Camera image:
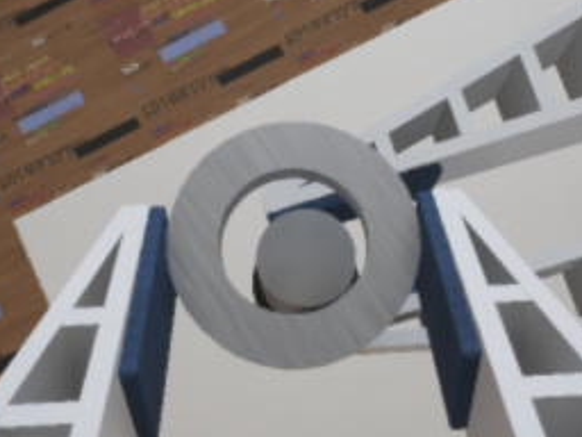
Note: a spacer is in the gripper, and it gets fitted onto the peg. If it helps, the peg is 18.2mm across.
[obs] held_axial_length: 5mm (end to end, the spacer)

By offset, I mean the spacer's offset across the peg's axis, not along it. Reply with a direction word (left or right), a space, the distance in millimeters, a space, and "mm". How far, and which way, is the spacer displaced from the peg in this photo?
left 2 mm
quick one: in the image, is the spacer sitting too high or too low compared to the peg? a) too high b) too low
b
